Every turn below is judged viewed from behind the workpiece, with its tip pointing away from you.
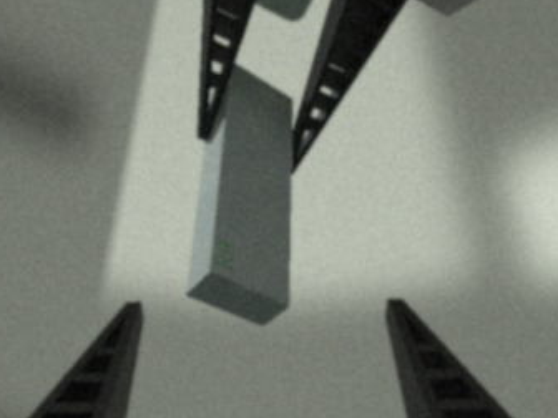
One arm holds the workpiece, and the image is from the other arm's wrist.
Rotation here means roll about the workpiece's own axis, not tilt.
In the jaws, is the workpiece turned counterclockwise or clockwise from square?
Counterclockwise
